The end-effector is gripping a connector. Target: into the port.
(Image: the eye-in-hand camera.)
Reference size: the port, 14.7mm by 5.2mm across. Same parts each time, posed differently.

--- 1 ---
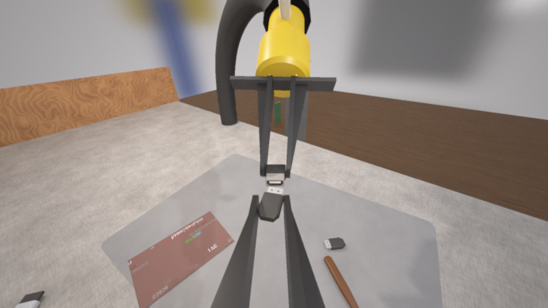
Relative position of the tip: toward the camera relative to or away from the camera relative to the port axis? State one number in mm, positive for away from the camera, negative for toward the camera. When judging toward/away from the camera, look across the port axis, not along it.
1.4
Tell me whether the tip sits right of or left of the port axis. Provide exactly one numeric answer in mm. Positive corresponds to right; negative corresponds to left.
1.4
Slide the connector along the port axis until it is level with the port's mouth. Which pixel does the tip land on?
(276, 184)

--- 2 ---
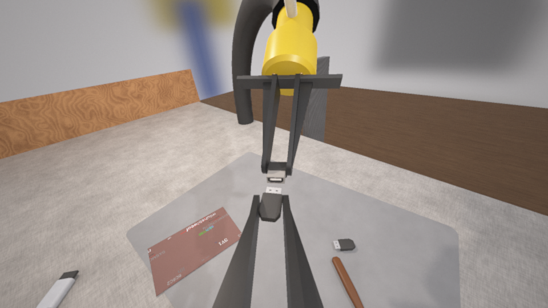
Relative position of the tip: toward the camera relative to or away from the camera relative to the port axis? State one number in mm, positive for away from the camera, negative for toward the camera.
1.5
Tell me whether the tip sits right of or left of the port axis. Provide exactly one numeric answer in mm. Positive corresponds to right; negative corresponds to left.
0.4
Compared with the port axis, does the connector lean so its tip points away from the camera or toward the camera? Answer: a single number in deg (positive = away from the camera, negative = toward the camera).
0
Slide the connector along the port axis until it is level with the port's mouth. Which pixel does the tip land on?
(275, 181)

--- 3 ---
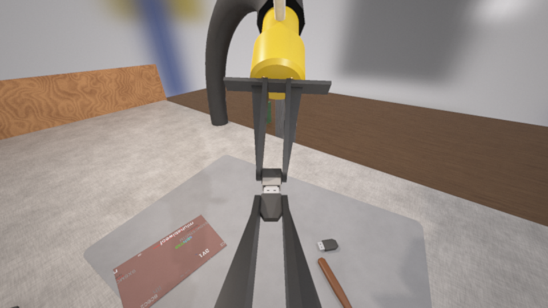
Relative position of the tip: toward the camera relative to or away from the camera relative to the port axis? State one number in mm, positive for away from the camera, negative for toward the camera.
0.0
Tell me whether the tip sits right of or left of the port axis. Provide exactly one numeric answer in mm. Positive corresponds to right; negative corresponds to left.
0.0
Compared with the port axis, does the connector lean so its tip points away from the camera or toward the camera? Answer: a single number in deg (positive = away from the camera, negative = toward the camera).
0
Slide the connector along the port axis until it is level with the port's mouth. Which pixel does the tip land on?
(271, 187)

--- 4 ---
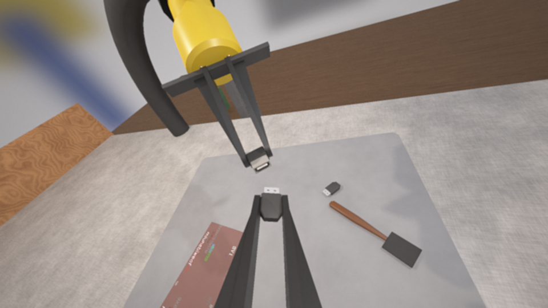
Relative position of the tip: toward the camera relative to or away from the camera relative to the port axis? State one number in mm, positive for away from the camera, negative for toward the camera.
12.1
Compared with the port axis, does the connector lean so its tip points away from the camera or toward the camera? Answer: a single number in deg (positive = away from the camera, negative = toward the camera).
11
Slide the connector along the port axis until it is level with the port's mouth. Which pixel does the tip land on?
(264, 175)

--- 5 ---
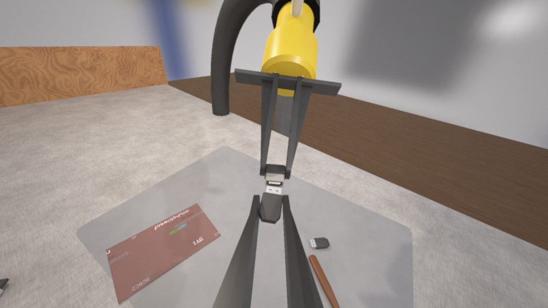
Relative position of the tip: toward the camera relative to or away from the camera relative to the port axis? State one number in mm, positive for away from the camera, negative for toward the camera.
0.1
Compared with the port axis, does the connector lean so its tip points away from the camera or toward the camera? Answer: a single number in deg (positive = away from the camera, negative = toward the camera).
-4
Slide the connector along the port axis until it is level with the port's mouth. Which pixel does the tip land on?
(274, 183)

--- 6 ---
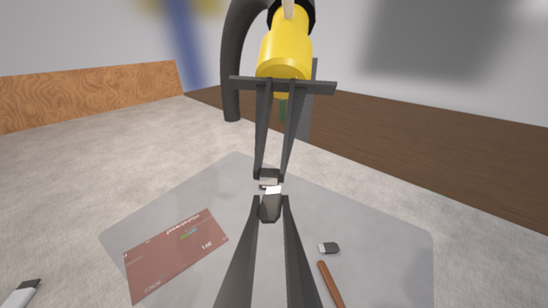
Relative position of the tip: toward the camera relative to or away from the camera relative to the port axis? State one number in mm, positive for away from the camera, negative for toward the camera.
-3.2
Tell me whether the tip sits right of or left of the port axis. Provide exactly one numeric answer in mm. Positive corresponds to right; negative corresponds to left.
6.9
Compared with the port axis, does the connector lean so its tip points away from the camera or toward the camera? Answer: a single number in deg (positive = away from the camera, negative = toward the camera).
-8
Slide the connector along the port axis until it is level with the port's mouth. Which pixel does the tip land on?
(274, 186)

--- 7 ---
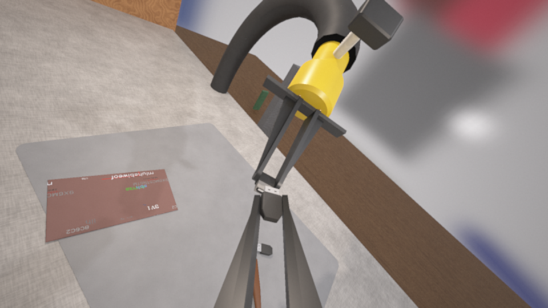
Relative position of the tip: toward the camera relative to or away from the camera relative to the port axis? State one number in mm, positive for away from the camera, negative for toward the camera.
-21.4
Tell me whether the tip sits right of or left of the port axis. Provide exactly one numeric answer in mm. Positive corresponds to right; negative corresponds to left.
8.2
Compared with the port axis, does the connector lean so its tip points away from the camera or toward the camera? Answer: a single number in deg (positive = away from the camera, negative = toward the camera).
2
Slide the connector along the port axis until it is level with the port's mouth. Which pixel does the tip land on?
(273, 180)
